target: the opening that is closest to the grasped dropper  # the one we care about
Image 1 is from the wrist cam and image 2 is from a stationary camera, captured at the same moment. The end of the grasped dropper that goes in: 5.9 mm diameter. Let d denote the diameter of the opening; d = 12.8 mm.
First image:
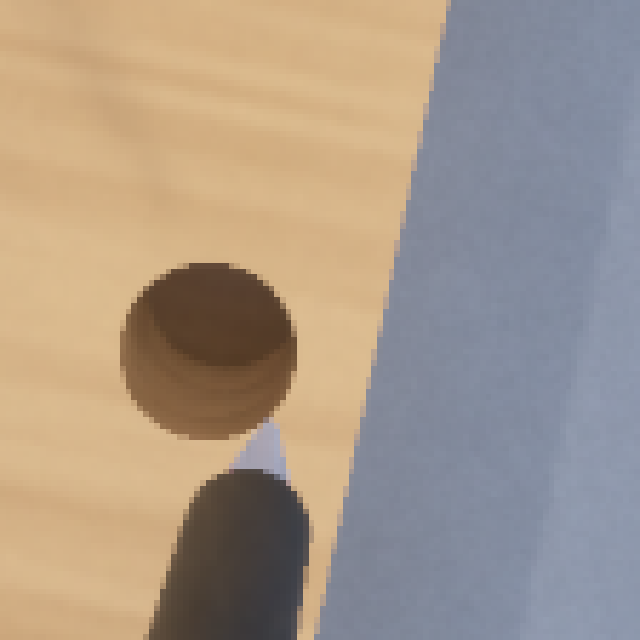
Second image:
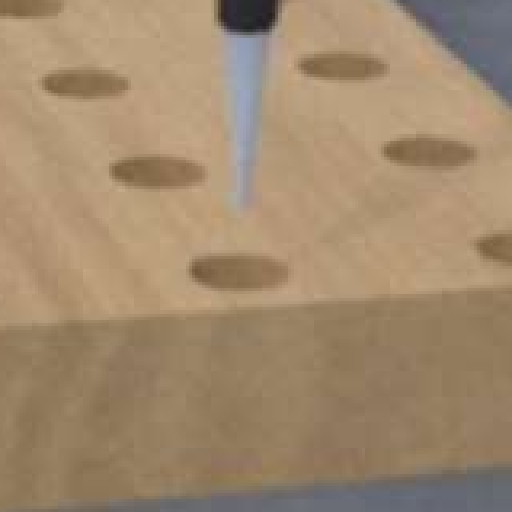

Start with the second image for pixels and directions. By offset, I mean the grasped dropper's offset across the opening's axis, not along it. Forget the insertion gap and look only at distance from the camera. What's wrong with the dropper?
Too close to the camera.
